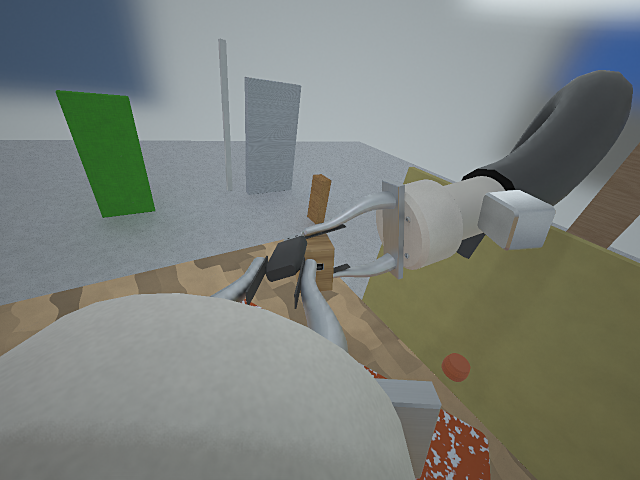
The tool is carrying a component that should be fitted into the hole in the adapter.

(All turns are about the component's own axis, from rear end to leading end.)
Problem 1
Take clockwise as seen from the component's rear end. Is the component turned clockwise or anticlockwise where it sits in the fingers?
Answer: anticlockwise
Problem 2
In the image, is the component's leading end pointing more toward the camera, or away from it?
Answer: away
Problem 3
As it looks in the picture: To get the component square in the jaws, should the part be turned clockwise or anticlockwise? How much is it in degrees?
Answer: 21° clockwise
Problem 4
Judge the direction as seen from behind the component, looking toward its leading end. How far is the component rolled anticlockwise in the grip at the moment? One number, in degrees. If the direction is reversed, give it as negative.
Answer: 21
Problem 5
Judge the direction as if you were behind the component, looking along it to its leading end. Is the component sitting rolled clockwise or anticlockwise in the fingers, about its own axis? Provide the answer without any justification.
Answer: anticlockwise
